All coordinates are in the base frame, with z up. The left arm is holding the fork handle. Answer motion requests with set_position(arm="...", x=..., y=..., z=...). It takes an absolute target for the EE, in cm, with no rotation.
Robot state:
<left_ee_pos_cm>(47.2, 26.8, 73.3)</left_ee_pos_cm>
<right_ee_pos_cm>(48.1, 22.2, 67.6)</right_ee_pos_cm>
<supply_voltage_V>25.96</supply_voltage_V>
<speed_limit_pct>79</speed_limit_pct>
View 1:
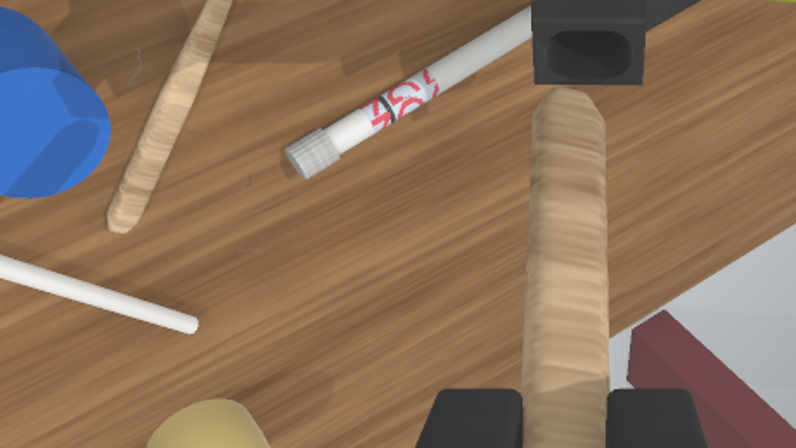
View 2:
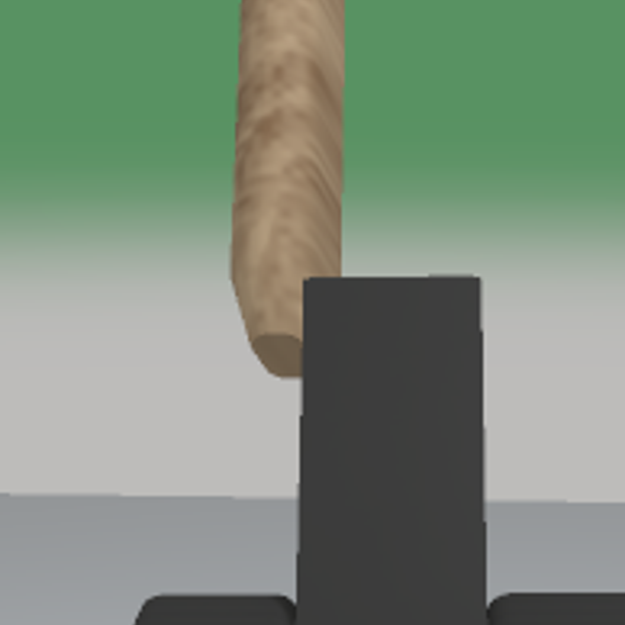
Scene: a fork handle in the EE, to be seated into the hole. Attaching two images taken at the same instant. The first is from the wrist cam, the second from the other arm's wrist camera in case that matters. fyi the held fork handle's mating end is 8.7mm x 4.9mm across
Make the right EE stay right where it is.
set_position(arm="right", x=48.1, y=22.2, z=67.6)
